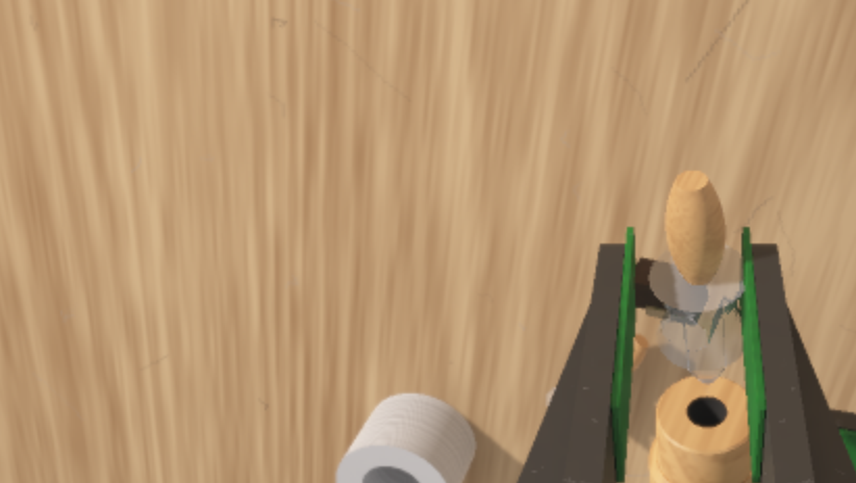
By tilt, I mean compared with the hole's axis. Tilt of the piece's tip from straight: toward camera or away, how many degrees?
Away, 4°
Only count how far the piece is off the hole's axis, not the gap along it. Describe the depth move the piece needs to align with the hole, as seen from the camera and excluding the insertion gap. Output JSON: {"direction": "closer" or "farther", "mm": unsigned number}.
{"direction": "farther", "mm": 1}
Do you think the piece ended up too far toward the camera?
Yes
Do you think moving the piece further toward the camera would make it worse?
Yes
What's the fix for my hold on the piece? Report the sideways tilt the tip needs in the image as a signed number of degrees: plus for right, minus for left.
-4°
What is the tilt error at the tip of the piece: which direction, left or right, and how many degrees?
Right, 4°
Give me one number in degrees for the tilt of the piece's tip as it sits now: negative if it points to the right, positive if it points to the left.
-4°
